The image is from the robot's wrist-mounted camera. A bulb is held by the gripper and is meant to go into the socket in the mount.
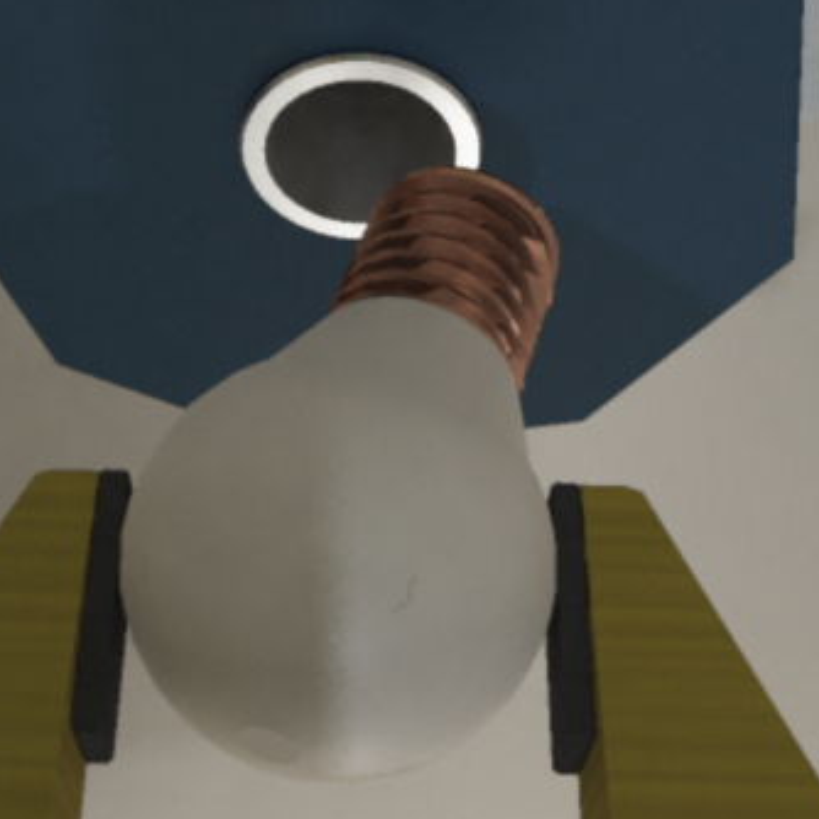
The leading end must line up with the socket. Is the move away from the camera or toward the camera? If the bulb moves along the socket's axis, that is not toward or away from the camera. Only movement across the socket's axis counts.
Away
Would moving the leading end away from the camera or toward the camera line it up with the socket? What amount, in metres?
0.001 m away
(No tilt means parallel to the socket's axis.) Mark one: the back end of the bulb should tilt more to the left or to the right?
right
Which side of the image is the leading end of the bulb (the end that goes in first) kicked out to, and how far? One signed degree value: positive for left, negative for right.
-15.8°
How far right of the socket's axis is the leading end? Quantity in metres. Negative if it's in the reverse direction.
+0.009
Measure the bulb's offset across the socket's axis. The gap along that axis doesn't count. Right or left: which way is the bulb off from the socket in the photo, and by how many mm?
Right, 9 mm
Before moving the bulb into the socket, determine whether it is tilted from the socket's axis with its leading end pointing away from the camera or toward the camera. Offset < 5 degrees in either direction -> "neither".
Away
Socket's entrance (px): (360, 156)
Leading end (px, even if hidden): (466, 243)
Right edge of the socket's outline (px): (457, 155)
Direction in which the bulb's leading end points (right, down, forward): [0.28, -0.79, 0.55]
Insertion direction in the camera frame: [0.01, -0.89, 0.46]
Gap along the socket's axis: 0.012 m
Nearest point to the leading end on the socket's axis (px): (358, 256)
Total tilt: 17.7 degrees
